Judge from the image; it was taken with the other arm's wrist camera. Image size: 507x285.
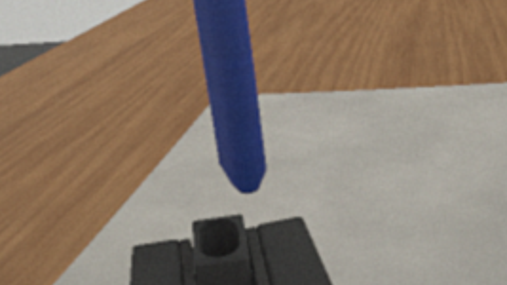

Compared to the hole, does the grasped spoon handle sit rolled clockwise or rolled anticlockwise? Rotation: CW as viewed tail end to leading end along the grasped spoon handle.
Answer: anticlockwise
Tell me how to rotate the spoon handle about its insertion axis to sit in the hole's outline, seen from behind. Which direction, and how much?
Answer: Clockwise, 23.5 degrees
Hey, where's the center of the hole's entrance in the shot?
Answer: (219, 237)
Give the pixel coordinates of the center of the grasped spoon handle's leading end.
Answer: (245, 185)
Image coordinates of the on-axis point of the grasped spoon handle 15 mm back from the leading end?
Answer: (234, 107)
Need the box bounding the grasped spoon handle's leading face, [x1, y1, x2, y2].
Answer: [231, 176, 259, 194]
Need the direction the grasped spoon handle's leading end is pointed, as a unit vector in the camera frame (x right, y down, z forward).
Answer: [0.16, 0.93, 0.33]
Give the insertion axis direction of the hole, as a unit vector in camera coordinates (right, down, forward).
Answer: [0.16, 0.93, 0.32]
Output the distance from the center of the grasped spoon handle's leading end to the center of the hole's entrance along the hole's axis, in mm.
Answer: 9.8 mm
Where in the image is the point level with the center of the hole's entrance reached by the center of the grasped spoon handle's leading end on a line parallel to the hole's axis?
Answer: (251, 230)
